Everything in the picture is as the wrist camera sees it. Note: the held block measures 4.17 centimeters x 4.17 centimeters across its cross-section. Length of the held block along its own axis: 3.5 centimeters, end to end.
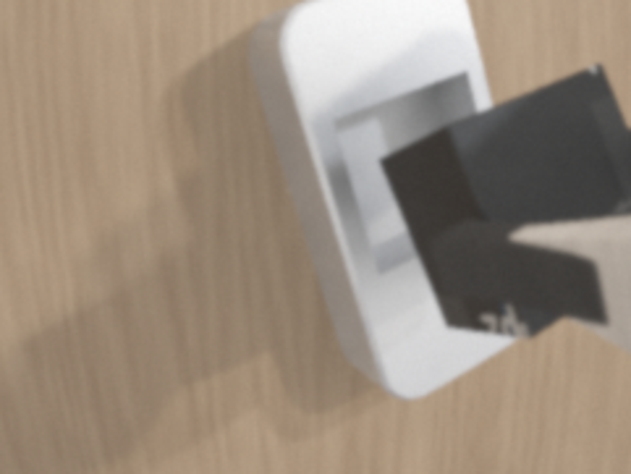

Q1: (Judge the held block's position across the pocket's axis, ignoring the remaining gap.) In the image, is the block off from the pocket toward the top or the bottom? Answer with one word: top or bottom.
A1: bottom
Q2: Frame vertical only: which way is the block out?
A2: Toward the bottom
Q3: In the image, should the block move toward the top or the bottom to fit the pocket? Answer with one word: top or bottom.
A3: top
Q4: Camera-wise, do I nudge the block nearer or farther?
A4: nearer
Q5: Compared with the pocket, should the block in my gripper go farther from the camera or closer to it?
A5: It should go closer to the camera.
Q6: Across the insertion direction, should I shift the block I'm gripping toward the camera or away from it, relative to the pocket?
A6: I should shift it toward the camera.
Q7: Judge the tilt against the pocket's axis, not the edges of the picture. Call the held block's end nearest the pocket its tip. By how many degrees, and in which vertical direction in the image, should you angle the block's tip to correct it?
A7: 13° up
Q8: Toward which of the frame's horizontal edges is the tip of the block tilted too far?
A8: Toward the bottom edge
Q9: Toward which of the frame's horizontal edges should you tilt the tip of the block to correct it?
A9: Toward the top edge
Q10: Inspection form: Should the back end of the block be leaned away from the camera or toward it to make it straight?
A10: The back end should be leaned 11° away from the camera.
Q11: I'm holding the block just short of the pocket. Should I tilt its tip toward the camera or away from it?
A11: Toward the camera.
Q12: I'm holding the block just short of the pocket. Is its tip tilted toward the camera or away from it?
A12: Away from the camera.
